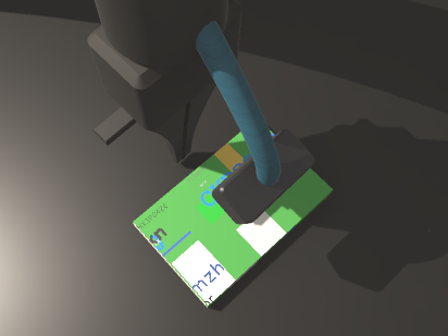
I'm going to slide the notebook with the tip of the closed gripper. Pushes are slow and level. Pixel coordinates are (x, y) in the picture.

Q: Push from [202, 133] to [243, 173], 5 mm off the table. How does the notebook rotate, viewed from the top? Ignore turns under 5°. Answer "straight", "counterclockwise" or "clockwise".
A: clockwise
